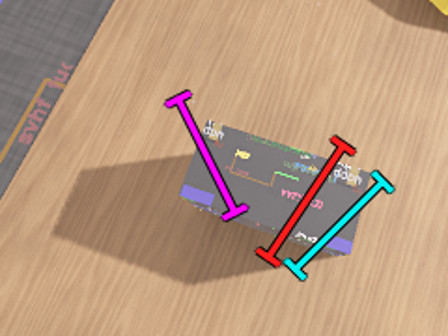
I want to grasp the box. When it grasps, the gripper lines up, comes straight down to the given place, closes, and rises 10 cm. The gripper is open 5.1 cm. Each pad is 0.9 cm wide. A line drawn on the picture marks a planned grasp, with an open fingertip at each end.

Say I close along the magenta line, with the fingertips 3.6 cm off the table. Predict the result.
A finger hits the box on the way in.
